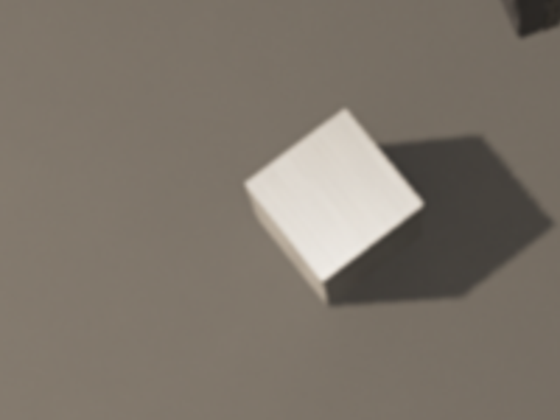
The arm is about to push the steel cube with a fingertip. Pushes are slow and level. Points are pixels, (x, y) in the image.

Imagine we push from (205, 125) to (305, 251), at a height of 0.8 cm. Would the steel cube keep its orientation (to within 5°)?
No.
